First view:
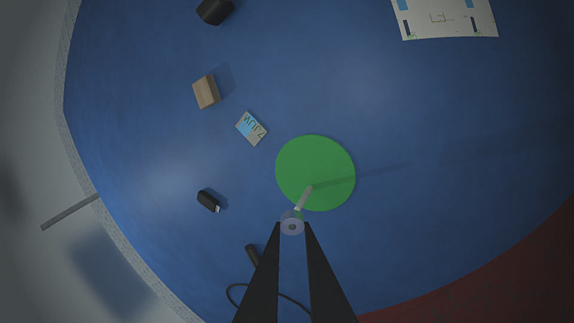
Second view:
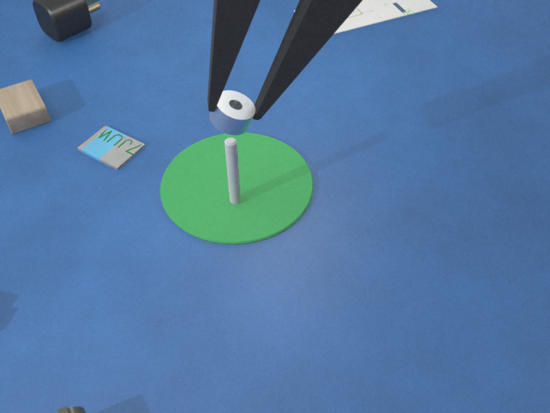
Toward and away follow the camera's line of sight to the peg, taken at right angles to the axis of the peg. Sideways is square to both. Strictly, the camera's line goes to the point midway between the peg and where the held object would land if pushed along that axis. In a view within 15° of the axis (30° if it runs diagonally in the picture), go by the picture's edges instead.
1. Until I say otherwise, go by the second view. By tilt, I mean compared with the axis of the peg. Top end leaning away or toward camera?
toward
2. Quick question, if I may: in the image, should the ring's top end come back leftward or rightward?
It should come back 21° leftward.
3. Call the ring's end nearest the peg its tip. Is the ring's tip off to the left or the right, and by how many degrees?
The left, 21°
